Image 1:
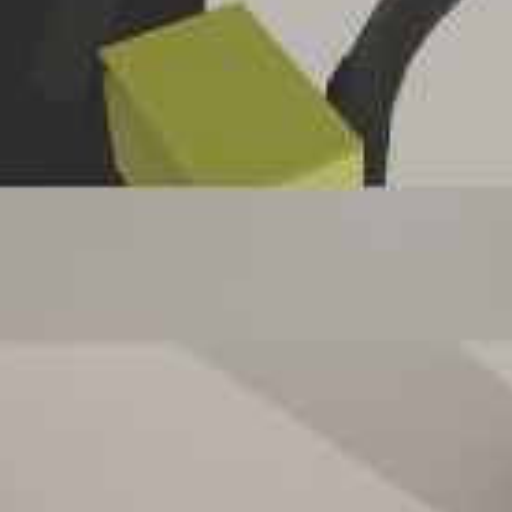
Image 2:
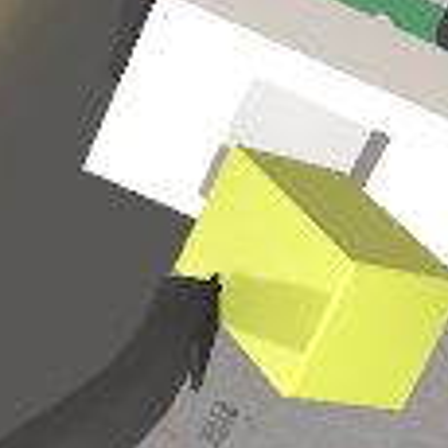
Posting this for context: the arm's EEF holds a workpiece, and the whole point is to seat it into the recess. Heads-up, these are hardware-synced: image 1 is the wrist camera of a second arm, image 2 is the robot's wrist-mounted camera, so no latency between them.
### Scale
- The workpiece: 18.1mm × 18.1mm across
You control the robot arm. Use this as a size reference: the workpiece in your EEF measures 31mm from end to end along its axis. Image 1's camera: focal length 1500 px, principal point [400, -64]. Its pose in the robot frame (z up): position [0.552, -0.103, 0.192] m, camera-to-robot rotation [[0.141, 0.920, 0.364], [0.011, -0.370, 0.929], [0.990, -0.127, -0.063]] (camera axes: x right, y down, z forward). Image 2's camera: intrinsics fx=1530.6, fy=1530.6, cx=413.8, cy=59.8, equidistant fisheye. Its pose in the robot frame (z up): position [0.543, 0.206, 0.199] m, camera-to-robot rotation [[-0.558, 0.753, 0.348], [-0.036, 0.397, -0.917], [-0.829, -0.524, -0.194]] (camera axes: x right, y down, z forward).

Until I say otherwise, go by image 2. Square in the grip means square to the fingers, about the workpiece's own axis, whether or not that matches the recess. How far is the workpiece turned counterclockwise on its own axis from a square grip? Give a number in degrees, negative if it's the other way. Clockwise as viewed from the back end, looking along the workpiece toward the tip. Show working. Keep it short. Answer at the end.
Across its tip, its midline runs from [232, 272] to [285, 159]
Square in the fingers, that would run from [262, 269] to [254, 161]
So it's rolled about 31° clockwise
Answer: -31
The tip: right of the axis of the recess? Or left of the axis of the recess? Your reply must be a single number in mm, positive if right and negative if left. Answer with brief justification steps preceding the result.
Tip at [258, 216], recess at [292, 166]
Gap along the axis ≈ 15.7 mm
Pushed straight in, it lands at [271, 160]
Its miss has a component of 21.4 px left
Scale that way ≈ 7.21 px/mm
Offset = 21.4 / 7.21 = 3.0 mm
Answer: -3.0
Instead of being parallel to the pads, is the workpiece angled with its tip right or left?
left
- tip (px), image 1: [294, 238]
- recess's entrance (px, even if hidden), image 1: [253, 324]
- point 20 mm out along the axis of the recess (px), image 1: [270, 212]
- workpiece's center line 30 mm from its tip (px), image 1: [177, 84]
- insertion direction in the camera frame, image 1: [0.00, 0.37, -0.93]
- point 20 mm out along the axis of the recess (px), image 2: [277, 239]
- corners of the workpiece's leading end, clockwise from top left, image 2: [232, 146], [335, 172], [282, 281], [179, 261]
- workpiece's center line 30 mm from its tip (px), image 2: [376, 339]
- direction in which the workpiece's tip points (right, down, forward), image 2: [-0.53, -0.40, 0.75]
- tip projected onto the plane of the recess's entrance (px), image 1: [283, 328]
